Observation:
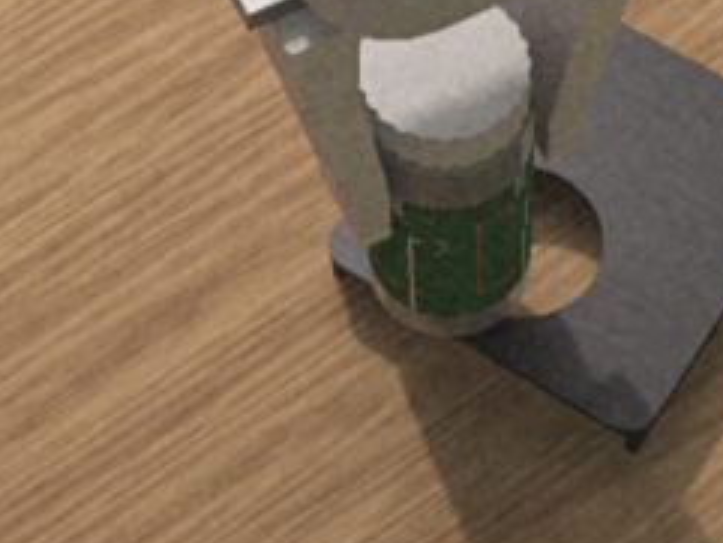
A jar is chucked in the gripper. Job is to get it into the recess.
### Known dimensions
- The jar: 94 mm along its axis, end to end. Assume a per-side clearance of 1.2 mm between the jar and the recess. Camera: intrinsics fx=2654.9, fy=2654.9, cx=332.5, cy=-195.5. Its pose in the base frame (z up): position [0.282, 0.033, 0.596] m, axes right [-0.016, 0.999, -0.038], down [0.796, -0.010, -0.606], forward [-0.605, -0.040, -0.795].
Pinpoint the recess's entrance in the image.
x=518, y=239
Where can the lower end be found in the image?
x=449, y=265
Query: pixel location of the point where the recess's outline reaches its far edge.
x=518, y=165
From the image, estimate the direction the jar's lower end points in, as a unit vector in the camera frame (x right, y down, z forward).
[0.05, 0.60, 0.80]
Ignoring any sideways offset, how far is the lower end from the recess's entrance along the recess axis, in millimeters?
2.0 mm
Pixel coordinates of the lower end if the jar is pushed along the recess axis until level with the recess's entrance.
x=449, y=269
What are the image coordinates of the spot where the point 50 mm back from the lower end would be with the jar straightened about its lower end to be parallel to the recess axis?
x=449, y=162
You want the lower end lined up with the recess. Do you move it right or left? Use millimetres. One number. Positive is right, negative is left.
16.5
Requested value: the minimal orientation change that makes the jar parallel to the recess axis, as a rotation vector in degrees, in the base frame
[-1, -1, 0]
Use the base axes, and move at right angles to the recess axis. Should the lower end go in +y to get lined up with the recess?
yes
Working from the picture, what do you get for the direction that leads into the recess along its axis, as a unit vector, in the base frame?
[0.00, 0.00, -1.00]
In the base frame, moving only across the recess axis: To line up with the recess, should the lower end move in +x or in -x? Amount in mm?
-x, 8.0 mm
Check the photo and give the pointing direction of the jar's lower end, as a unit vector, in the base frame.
[-0.01, 0.01, -1.00]
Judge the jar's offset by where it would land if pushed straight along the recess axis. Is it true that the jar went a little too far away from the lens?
No
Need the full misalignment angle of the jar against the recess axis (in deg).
1°
